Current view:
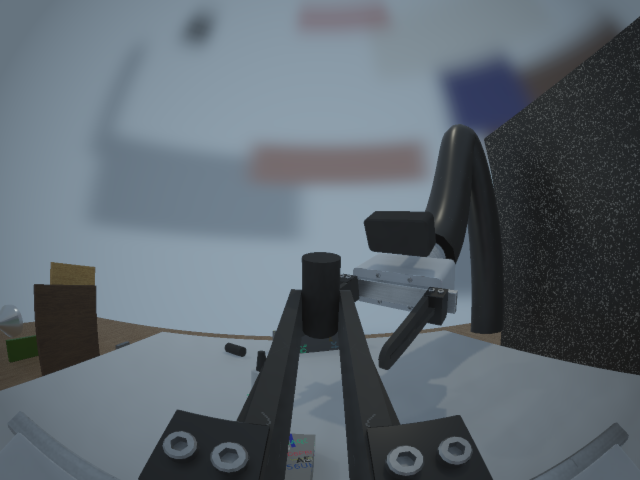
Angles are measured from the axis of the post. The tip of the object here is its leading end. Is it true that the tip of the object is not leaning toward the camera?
Yes
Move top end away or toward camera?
away
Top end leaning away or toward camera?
toward
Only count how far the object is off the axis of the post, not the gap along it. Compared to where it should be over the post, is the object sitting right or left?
right
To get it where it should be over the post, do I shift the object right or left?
left
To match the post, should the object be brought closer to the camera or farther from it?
Farther
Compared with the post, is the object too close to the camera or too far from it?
Too close
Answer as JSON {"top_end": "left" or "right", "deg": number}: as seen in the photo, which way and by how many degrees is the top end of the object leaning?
{"top_end": "left", "deg": 2}
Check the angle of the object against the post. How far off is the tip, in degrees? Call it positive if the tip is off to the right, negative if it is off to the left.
+2°
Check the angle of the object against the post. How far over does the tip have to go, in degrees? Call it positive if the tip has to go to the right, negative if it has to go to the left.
-2°
